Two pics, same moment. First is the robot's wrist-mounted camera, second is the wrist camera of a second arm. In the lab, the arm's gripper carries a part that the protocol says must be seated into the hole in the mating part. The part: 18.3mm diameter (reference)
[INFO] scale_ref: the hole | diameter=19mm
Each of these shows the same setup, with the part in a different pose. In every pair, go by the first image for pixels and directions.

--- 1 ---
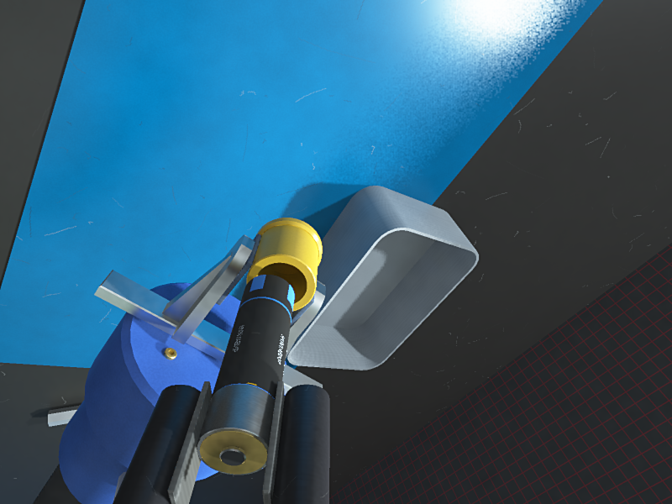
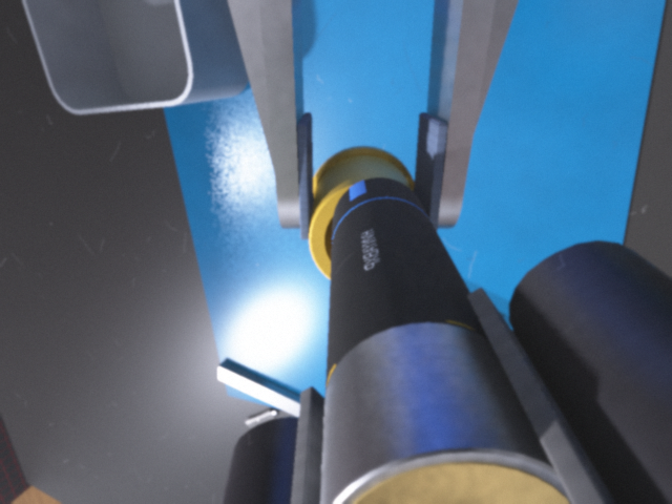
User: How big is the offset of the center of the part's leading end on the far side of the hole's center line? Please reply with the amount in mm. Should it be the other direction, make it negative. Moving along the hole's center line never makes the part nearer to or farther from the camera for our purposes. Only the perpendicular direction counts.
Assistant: 4

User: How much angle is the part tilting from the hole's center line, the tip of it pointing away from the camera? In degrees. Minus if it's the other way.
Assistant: -2

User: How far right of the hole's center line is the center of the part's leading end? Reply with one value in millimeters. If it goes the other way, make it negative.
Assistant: -3
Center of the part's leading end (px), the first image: [269, 294]
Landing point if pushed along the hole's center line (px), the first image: [270, 292]
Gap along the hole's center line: 2 mm

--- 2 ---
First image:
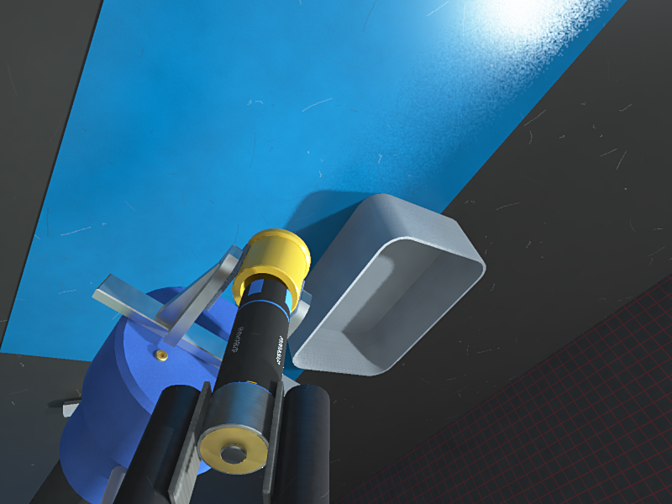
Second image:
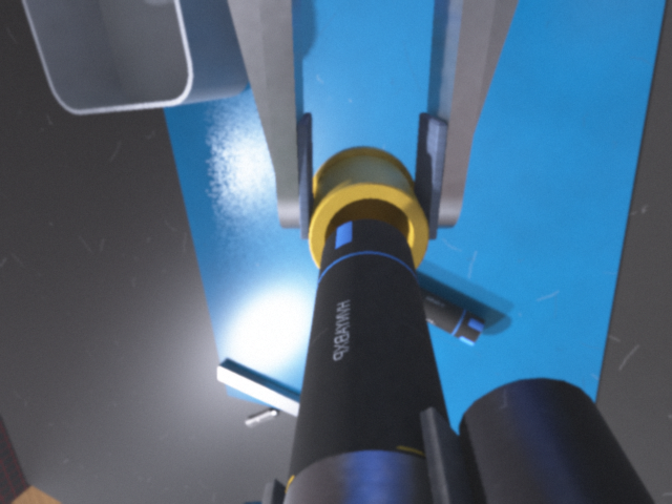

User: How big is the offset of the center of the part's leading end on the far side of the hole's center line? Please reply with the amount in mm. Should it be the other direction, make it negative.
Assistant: -2

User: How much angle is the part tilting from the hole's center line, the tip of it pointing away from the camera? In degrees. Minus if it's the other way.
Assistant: 2

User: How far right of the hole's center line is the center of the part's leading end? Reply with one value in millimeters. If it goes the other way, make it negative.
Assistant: 1
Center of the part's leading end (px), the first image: [267, 299]
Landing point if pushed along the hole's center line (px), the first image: [269, 292]
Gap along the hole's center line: 5 mm
